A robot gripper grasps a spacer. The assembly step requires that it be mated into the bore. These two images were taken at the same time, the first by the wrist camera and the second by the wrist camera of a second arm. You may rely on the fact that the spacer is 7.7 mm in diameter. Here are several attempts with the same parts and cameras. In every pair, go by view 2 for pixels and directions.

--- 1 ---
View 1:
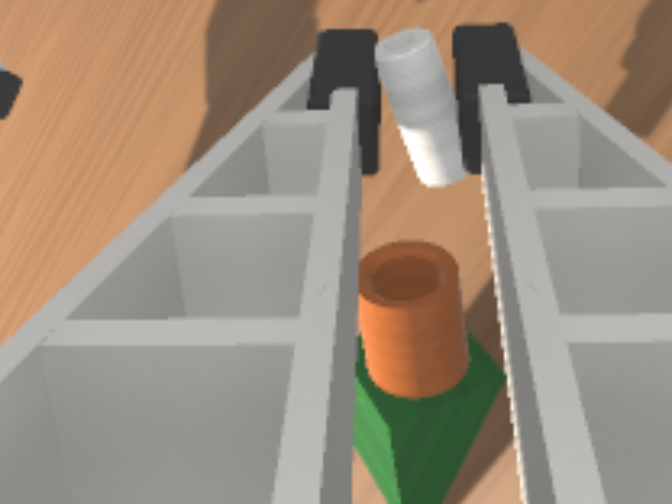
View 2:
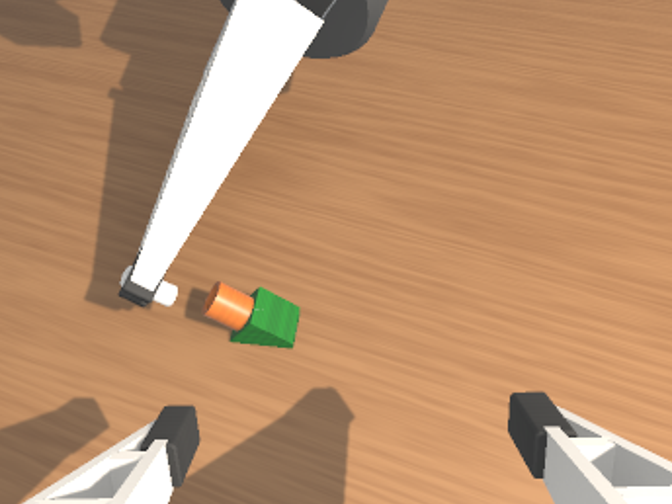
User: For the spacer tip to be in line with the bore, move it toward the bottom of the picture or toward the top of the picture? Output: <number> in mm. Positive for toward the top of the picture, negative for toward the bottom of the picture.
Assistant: +5.7
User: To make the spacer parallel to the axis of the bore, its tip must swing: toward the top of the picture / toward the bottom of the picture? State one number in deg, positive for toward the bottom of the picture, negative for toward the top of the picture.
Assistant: +1
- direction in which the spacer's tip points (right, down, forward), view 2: [0.75, 0.34, 0.57]

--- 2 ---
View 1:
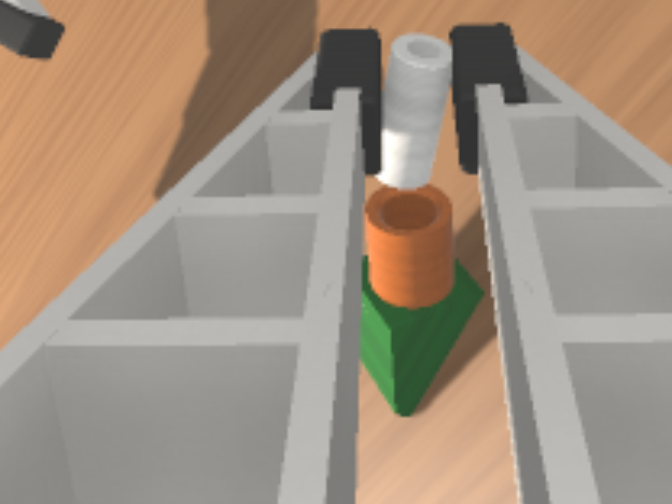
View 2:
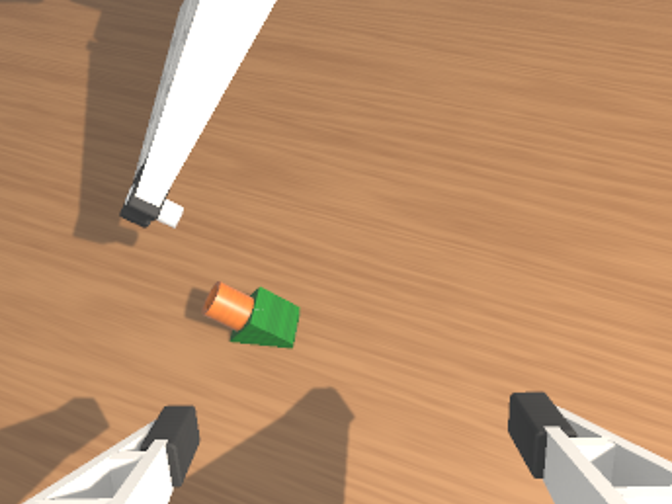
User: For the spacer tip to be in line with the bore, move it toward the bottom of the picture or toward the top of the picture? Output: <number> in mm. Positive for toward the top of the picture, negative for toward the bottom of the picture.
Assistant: -19.2
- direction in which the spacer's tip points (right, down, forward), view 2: [0.89, 0.42, 0.17]

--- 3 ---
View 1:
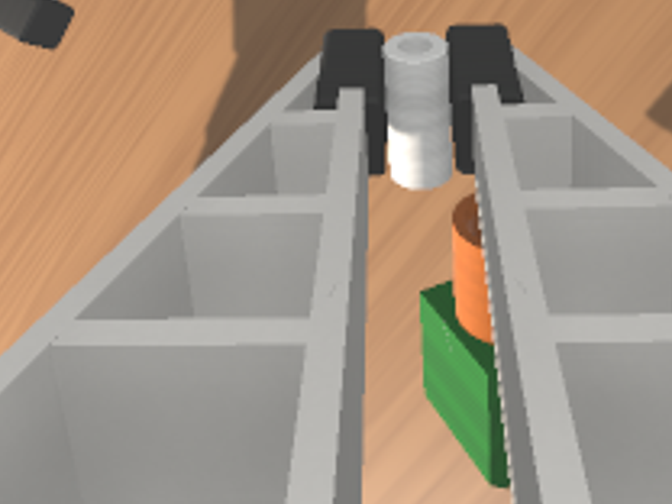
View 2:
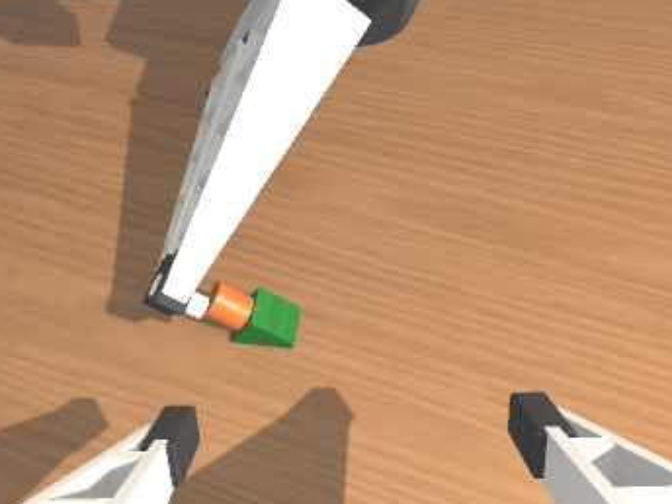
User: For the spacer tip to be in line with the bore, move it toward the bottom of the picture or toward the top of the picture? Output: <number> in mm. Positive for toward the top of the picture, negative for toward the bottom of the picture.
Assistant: +4.4
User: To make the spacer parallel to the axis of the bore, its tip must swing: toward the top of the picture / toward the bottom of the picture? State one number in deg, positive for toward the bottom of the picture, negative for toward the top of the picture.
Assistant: 0
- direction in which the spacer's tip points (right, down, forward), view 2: [0.83, 0.41, 0.37]

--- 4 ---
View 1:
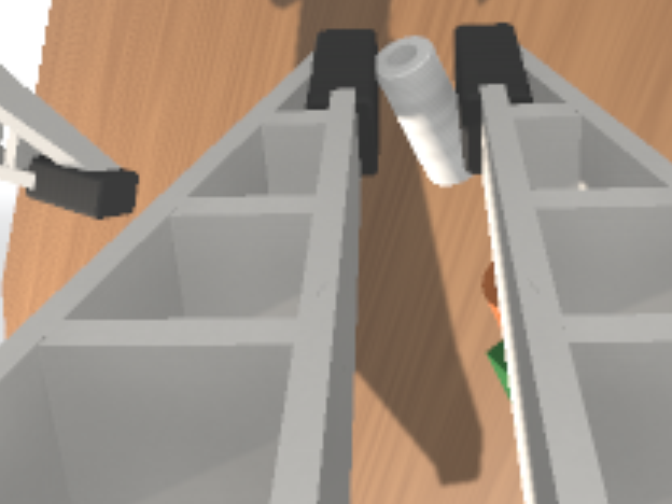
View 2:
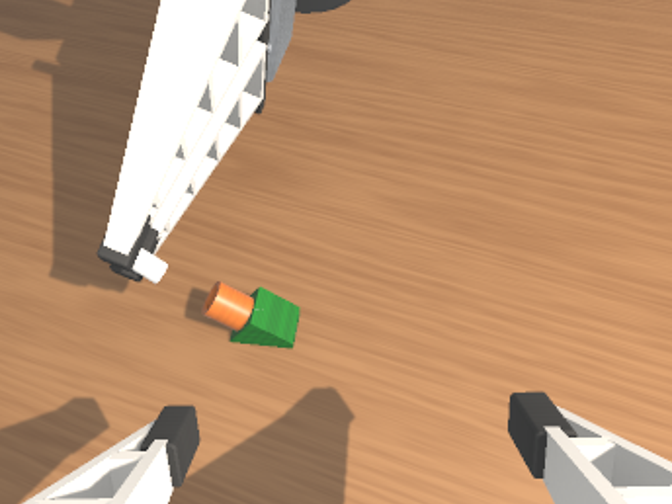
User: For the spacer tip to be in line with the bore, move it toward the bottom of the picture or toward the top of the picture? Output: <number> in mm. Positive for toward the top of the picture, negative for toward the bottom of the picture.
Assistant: +0.2
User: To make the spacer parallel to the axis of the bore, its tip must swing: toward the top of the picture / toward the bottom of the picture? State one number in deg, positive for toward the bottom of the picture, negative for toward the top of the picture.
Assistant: -5
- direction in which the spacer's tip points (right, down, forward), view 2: [0.79, 0.49, 0.36]
